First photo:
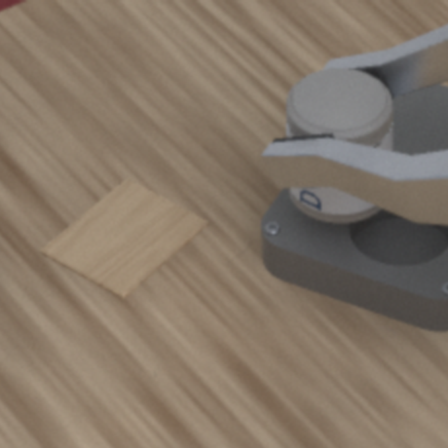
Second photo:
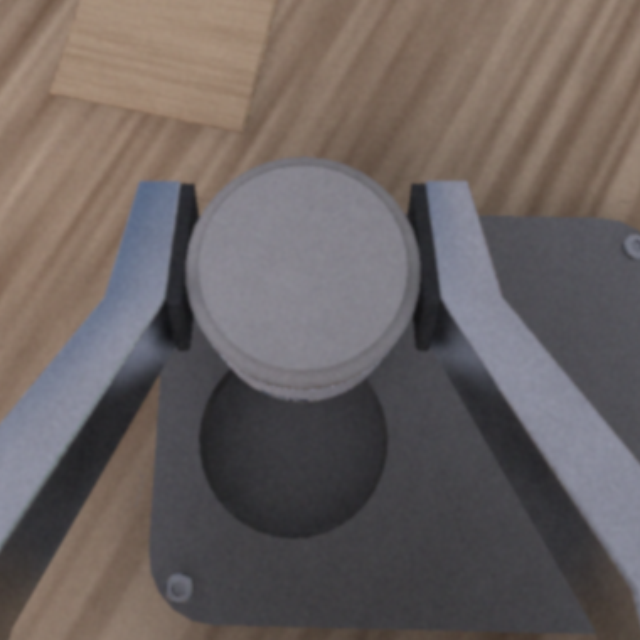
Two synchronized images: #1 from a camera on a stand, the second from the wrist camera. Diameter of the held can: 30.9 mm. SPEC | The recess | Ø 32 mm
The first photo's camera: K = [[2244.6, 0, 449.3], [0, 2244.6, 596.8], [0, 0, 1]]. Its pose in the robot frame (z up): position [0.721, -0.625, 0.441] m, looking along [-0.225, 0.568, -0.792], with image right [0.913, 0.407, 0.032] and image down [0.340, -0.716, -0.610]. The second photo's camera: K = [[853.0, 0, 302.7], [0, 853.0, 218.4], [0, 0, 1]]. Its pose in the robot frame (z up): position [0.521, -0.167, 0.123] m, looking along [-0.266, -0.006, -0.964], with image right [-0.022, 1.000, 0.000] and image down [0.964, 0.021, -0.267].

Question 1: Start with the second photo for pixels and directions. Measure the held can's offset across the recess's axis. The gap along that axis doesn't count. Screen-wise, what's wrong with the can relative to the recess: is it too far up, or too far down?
It's too far up on the screen.

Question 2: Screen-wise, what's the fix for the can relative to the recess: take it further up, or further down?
Take it further down on the screen.

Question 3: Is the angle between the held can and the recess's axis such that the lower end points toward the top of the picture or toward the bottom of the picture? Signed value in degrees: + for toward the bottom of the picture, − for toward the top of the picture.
0
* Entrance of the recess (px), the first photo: x=401, y=228
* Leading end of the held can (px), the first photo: x=340, y=192
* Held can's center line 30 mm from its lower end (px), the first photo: x=339, y=114
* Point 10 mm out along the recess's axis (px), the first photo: x=402, y=203
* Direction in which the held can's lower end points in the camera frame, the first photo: [-0.03, 0.61, 0.79]
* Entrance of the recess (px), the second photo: x=293, y=438
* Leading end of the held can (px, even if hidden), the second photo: x=303, y=310
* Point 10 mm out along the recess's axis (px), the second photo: x=292, y=437
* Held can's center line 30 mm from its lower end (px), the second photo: x=303, y=274
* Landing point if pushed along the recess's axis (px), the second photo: x=303, y=314
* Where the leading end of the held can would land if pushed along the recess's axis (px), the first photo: x=340, y=205
